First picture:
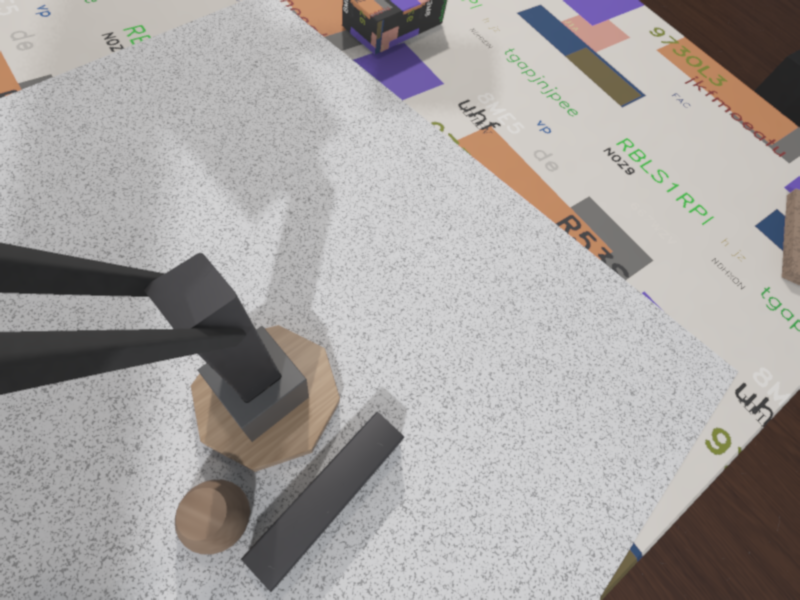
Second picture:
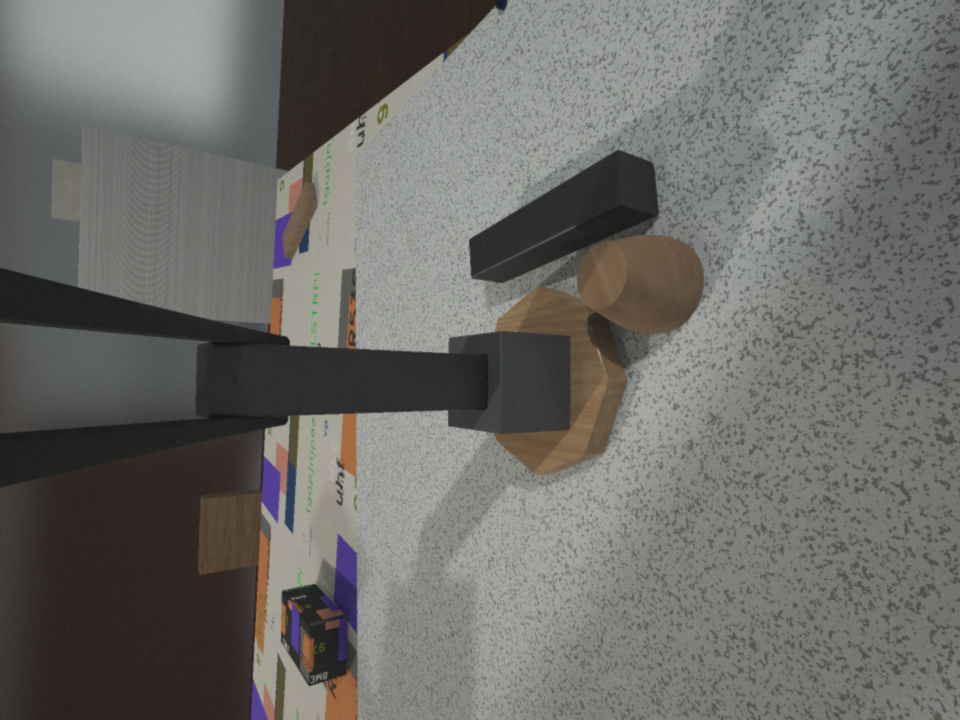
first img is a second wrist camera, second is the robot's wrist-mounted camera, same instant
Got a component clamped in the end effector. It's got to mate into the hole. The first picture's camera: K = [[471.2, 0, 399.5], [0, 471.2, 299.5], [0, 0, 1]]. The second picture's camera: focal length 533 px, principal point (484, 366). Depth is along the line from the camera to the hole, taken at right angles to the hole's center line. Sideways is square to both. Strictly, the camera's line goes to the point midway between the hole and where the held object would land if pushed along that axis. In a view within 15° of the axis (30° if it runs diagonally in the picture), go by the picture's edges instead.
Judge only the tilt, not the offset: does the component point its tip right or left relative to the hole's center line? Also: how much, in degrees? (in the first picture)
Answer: right, 4°

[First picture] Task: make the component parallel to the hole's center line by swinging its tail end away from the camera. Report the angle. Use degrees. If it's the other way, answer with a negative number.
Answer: 1
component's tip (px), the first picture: (252, 373)
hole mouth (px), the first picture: (252, 374)
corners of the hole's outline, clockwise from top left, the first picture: (220, 371), (257, 345), (283, 376), (246, 404)
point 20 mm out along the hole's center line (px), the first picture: (244, 357)
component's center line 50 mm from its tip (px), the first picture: (220, 331)
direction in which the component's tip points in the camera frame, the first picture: [-0.08, 0.41, 0.91]
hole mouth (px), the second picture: (472, 382)
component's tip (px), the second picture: (470, 381)
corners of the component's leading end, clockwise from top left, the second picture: (455, 356), (486, 354), (486, 409), (454, 407)
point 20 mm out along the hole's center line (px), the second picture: (418, 381)
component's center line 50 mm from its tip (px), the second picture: (323, 380)
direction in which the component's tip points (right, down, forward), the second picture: [0.78, 0.02, 0.62]
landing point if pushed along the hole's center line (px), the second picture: (472, 381)
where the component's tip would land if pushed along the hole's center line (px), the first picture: (252, 374)
